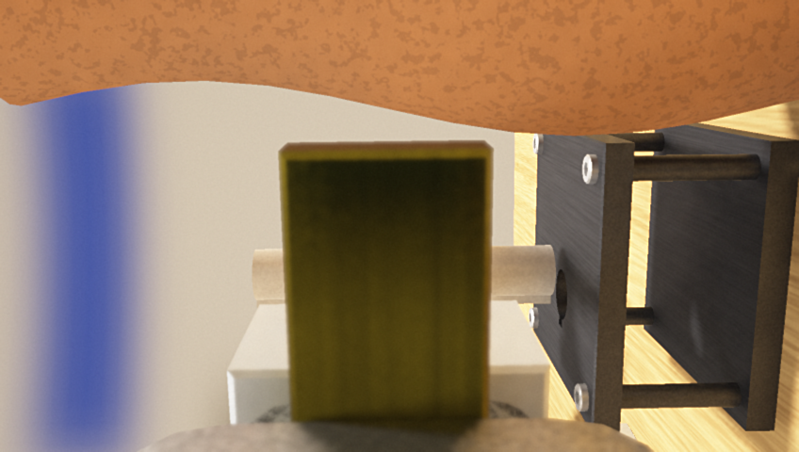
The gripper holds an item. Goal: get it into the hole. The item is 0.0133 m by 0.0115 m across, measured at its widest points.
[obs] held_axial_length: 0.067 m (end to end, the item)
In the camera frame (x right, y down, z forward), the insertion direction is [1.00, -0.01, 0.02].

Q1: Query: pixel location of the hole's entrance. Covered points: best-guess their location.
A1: (561,294)
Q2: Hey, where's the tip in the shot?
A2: (550,269)
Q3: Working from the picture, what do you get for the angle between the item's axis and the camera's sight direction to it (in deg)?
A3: 78
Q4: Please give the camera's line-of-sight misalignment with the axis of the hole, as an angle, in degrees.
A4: 77
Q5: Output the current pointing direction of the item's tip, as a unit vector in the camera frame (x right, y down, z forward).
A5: [1.00, -0.01, 0.02]
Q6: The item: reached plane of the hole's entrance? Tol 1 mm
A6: no
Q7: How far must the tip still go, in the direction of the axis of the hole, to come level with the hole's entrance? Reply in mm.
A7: 2.8 mm
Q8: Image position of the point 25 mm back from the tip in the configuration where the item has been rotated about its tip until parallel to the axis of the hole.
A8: (441,271)
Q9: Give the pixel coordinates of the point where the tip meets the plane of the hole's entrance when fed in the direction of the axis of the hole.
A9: (562,269)
